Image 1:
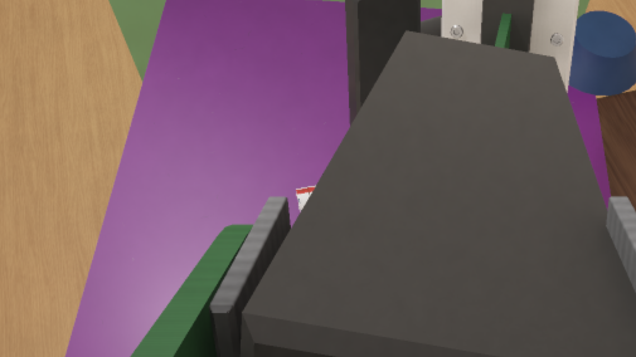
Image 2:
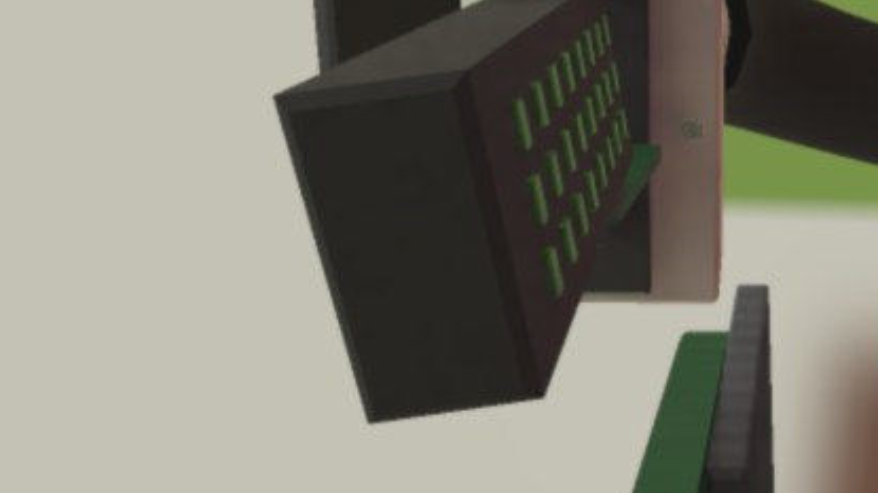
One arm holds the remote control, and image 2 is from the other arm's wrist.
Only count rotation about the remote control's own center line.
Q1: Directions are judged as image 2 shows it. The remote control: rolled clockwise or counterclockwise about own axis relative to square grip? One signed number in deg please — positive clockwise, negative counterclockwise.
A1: -9
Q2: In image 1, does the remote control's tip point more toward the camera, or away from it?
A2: Away
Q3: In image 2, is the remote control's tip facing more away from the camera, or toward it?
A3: Toward
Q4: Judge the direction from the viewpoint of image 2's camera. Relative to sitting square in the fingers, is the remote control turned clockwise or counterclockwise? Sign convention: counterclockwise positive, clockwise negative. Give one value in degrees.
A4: 9
